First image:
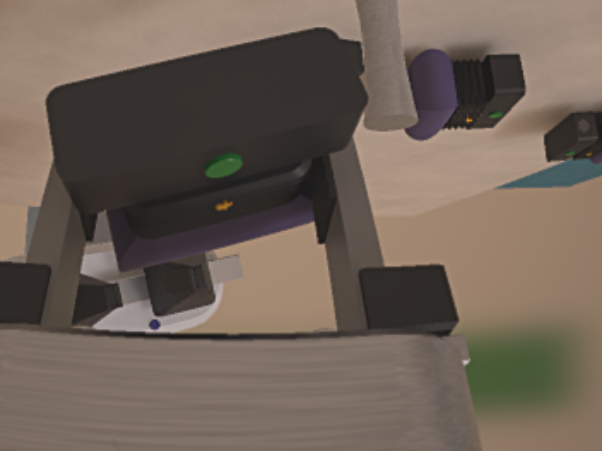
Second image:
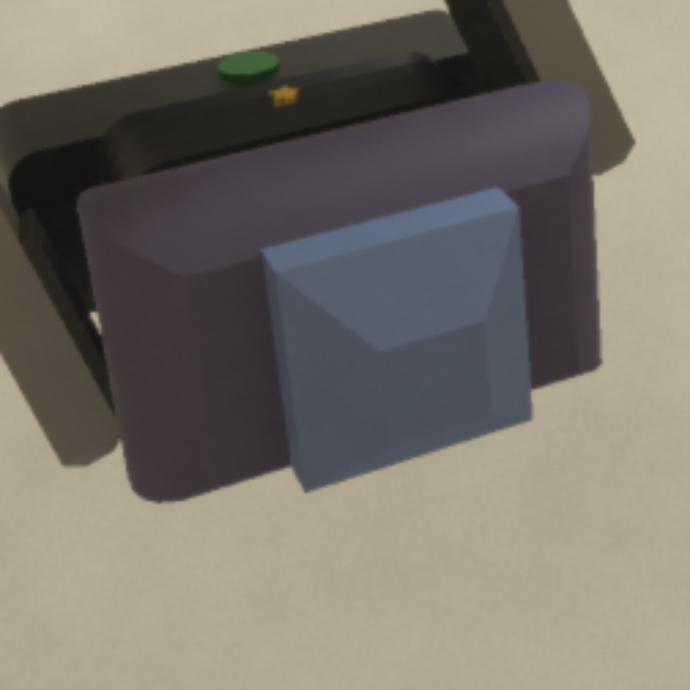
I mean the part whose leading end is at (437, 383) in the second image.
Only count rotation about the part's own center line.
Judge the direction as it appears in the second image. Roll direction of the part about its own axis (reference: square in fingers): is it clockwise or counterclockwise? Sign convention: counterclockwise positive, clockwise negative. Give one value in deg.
-16.1
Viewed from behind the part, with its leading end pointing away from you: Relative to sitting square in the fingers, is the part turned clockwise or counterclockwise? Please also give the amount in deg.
counterclockwise, 16.1°
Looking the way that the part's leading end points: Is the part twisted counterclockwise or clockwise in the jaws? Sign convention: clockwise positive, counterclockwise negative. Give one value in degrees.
-16.1
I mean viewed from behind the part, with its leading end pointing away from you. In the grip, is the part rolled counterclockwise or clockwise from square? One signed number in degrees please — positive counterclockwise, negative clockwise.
16.1
